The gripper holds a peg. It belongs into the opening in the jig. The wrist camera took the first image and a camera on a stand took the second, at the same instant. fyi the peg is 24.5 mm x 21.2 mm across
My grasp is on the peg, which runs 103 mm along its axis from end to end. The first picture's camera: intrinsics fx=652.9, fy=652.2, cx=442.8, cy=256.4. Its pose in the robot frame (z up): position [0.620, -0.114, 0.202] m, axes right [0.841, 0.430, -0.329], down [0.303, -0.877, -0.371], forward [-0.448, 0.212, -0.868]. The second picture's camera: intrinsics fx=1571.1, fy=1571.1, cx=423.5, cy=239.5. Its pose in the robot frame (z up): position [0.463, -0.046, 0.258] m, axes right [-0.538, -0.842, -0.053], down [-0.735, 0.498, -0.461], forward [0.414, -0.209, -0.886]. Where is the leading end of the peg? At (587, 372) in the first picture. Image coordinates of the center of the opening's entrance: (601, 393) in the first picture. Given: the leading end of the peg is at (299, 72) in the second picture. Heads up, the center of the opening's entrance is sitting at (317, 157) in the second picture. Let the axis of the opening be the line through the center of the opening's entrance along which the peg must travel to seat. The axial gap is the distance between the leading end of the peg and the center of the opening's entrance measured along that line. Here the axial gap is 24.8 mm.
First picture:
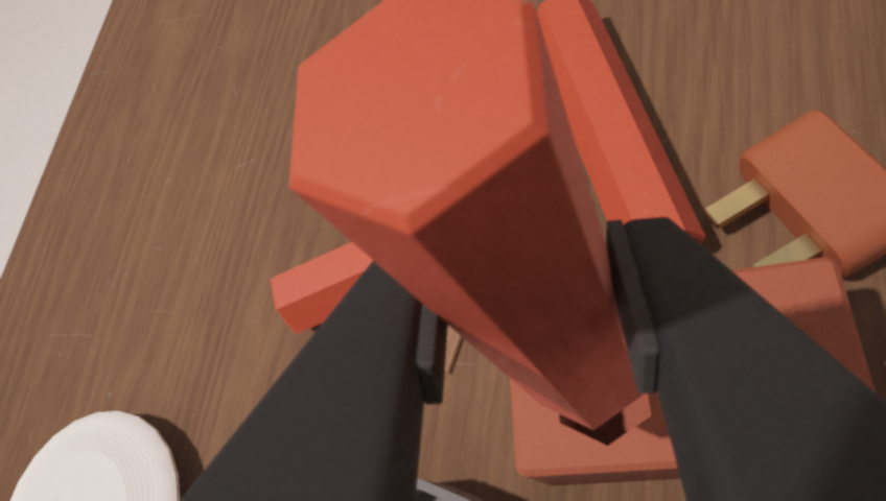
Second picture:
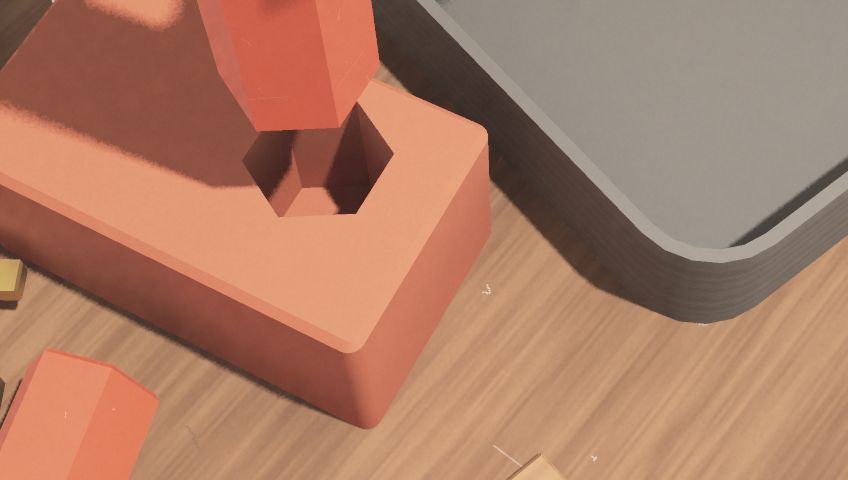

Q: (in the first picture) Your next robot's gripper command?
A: It's lined up and straight, so slide it straight in.
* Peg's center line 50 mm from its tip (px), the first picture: (540, 299)
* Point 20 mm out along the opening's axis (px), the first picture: (590, 376)
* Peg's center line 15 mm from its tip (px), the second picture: (287, 14)
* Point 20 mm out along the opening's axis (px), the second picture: (303, 91)
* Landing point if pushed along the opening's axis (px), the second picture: (318, 156)
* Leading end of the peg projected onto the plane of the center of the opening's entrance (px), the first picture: (601, 394)
